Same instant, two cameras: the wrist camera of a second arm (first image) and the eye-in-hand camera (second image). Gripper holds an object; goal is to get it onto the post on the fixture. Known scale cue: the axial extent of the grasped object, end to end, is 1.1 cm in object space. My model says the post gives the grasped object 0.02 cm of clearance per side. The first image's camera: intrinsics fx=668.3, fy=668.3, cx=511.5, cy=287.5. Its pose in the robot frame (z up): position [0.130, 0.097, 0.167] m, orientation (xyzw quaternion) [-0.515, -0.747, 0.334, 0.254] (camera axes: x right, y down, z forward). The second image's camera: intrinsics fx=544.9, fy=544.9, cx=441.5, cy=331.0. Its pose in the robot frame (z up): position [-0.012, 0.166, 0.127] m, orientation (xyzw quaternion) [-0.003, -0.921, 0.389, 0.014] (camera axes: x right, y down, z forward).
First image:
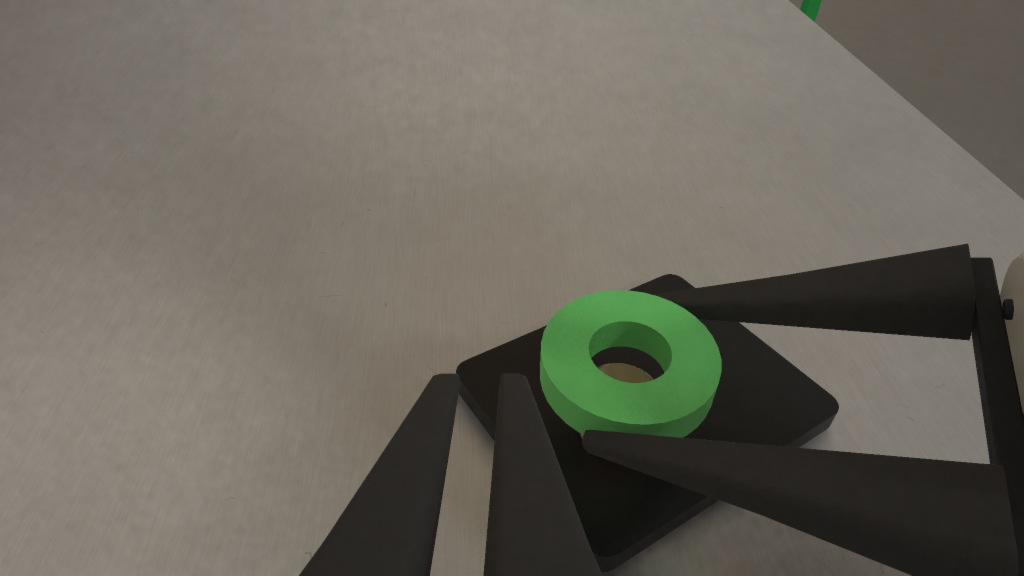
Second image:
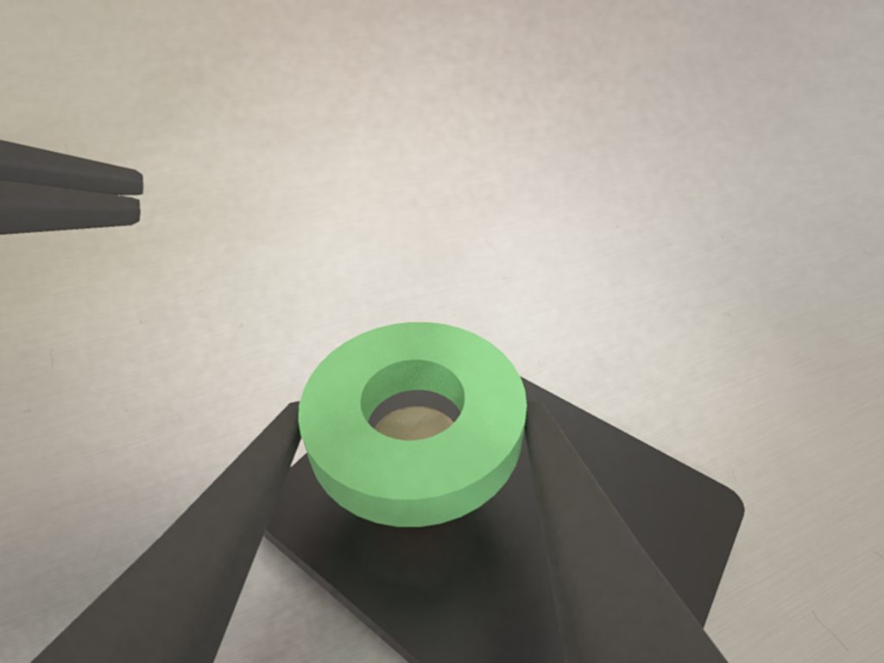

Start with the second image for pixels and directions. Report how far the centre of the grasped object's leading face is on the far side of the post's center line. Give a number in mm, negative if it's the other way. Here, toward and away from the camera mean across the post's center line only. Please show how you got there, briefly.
The second image: leading end at x=415, y=427, post at x=415, y=438
The first image: leading end at x=625, y=375, post at x=623, y=386
Let g be the gap along the axis, d the offset away from the second image's camera, and s the offset to the right in the second image
s ≈ 0.0 mm
In the second image it looks 2.7 mm out along the axis: 0.57 g + 0.82 d = 2.7
In the first image it looks 0.0 mm across the axis (right is positive): -1.0 d + 0.03 s = 0.0
Solving: g = 4.7 mm, d = 0.0 mm
Final answer: 0.0
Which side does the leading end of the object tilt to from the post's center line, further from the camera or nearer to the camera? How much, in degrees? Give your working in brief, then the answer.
If it were straight, the object would be seen about 36° from end-on
It's seen about 37° from end-on
Its upper end leans 37 - 36 = 1° further from the camera, so its leading end points nearer to the camera
Final answer: 1° nearer
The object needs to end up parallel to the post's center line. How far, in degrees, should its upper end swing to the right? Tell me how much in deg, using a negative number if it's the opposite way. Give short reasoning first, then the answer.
Leading end at x=415, y=427
10 mm back along its center line: x=413, y=400
If it were straight, that would be at x=415, y=401
The difference has a component of 2.0 px to the left
At about 4.39 px/mm, that's 2.0 / 4.39 = 0.5 mm
Its upper end leans asin(0.5 / 10) = 3° that way, so its leading end points to the right
Final answer: 3
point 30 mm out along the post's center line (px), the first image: x=639, y=313
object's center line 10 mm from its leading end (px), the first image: x=629, y=353
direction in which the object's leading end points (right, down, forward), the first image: [0.00, 0.74, 0.68]
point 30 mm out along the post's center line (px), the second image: x=414, y=355
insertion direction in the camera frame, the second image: [-0.02, 0.72, 0.70]
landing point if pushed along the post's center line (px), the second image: x=415, y=438
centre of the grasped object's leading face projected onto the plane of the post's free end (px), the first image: x=623, y=386
